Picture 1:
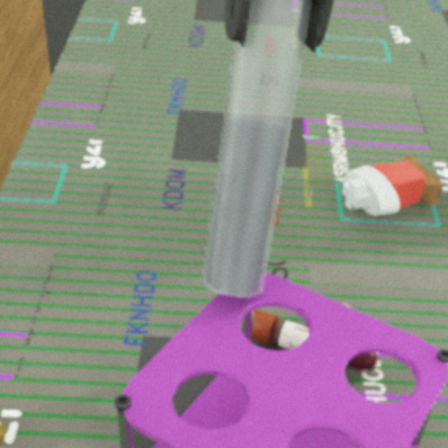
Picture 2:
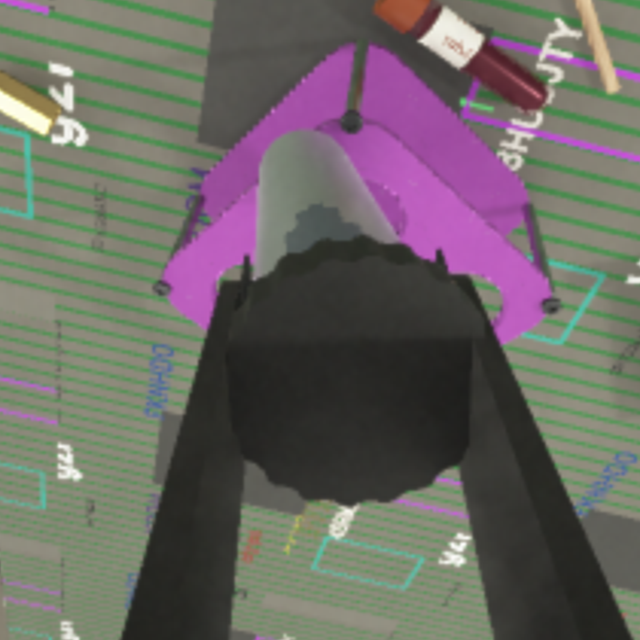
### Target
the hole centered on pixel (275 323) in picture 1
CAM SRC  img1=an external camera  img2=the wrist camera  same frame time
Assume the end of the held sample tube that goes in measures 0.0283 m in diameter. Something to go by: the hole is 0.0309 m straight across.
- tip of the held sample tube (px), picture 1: (231, 287)
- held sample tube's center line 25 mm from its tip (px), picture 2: (309, 193)

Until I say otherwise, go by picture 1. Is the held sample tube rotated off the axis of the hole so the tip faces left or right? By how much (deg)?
4° left

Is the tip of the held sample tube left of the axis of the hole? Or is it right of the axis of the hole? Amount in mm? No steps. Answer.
21 mm left

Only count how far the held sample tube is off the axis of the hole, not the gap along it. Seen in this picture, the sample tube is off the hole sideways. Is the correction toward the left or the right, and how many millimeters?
Toward the right, 21 mm
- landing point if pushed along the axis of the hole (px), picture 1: (231, 297)
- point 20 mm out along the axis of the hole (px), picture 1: (279, 290)
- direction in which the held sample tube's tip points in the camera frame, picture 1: [-0.15, 0.93, 0.35]
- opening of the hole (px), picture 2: (355, 220)
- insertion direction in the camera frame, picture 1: [-0.07, 0.73, 0.68]
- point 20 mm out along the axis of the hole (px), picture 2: (351, 258)
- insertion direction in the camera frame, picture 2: [0.11, -0.60, 0.79]
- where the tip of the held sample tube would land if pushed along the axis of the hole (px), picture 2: (307, 165)
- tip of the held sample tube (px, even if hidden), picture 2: (304, 174)

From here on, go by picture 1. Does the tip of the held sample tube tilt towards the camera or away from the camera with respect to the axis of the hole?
towards

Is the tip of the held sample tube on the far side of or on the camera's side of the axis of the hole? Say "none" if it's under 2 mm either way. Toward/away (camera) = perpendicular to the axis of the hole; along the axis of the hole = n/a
far side

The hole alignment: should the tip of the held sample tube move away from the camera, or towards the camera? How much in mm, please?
15 mm towards

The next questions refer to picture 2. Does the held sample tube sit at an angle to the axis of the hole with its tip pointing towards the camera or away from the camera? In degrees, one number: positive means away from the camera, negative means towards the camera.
22

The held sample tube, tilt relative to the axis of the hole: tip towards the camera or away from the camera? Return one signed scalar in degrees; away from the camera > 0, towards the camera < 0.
22
